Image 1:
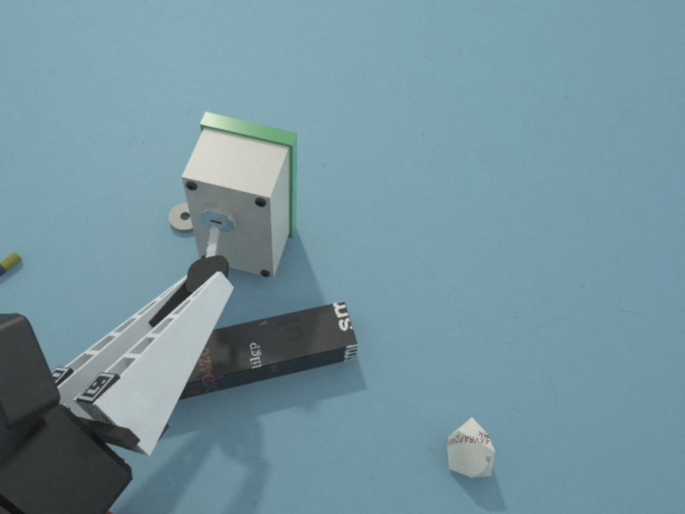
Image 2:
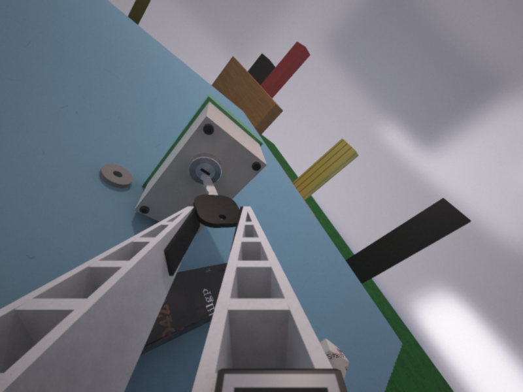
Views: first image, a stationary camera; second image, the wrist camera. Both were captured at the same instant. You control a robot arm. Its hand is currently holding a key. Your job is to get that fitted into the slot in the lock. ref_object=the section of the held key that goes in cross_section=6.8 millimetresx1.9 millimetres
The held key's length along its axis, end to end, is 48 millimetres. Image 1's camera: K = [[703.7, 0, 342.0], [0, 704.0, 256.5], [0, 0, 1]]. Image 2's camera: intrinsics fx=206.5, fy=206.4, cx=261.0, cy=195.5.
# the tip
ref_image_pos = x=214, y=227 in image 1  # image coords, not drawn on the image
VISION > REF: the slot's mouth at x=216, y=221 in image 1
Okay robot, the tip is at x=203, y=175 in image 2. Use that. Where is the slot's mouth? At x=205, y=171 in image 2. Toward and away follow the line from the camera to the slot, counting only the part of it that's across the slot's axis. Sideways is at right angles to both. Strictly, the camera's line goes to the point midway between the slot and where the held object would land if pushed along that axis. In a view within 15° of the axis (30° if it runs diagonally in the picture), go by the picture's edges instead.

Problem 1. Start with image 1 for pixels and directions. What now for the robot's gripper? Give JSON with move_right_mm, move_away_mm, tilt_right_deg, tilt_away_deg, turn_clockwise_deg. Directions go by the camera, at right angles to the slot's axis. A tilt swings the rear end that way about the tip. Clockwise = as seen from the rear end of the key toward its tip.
{"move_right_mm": -0.4, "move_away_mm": -1.3, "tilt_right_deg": -10, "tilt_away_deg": 12, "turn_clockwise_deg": 22}
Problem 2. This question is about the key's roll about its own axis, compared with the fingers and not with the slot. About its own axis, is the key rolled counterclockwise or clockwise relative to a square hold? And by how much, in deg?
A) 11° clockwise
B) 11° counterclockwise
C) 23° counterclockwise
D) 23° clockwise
D
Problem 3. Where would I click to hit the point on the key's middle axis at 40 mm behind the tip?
x=206, y=280
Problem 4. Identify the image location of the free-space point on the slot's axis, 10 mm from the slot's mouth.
x=210, y=235
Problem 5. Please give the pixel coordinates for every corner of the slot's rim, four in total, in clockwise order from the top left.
x=210, y=219, x=221, y=222, x=221, y=224, x=210, y=221
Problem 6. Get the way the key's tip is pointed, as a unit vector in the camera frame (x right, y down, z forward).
[0.00, -0.77, 0.63]
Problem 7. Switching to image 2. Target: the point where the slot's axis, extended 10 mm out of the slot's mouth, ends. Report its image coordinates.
x=204, y=179
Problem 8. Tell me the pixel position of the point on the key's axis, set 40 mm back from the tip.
x=220, y=215
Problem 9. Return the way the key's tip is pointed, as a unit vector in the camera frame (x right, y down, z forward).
[-0.41, -0.59, 0.69]
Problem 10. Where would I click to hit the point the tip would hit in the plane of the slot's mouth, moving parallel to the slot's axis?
x=204, y=173
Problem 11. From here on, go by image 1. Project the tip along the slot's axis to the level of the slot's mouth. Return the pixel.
x=216, y=223
